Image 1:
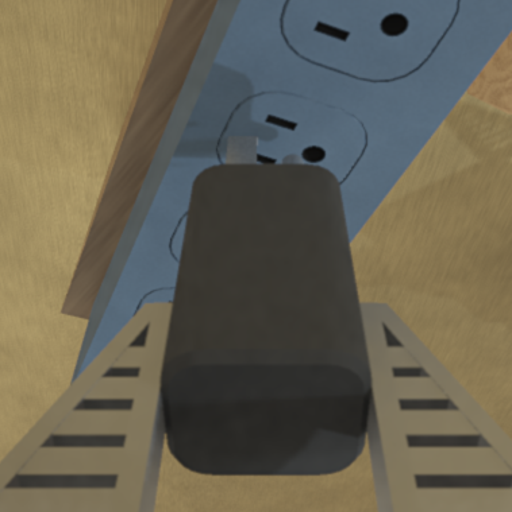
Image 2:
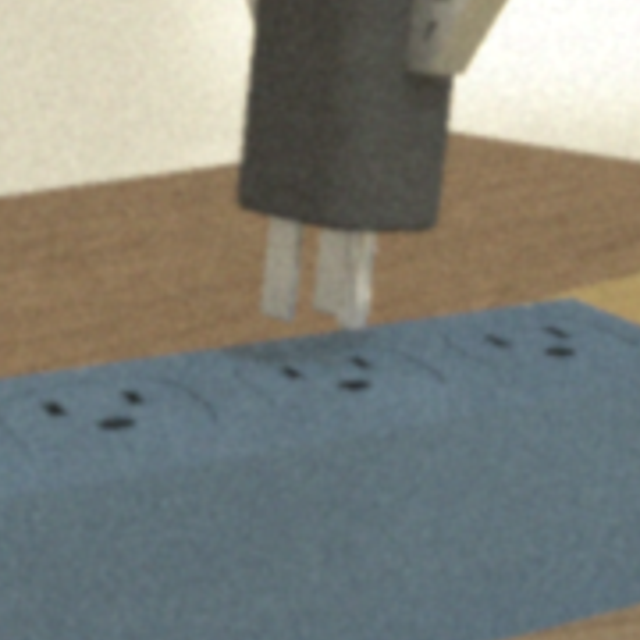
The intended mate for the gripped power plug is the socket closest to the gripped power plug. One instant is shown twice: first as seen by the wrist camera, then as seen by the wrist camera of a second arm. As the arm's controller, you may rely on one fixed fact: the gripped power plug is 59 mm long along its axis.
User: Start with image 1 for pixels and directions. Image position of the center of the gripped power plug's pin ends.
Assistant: (266, 161)
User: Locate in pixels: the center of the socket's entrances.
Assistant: (291, 147)
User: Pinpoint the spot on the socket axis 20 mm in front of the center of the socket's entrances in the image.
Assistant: (291, 214)
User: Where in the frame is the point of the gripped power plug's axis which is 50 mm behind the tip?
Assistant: (266, 363)
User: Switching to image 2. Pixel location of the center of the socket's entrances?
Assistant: (338, 375)
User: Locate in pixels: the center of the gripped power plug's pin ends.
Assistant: (325, 321)
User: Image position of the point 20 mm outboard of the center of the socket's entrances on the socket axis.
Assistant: (337, 258)
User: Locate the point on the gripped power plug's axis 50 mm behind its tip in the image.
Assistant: (357, 23)
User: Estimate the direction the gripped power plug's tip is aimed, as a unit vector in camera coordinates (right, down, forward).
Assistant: [-0.12, 0.98, 0.17]
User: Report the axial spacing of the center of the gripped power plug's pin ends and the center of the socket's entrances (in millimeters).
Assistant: 7.7 mm
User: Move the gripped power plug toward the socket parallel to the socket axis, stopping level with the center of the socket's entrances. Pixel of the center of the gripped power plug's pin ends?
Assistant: (326, 365)
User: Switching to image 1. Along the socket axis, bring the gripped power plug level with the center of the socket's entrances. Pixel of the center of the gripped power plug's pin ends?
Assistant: (267, 137)
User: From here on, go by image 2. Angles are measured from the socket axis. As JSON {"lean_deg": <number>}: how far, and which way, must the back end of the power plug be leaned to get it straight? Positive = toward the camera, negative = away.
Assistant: {"lean_deg": 5}
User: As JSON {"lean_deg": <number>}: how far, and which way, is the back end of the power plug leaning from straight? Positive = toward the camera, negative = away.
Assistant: {"lean_deg": -5}
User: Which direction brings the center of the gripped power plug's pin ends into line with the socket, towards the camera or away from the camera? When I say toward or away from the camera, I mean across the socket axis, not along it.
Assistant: Towards
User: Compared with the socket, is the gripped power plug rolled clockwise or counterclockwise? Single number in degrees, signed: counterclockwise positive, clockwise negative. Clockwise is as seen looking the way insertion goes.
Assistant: 22
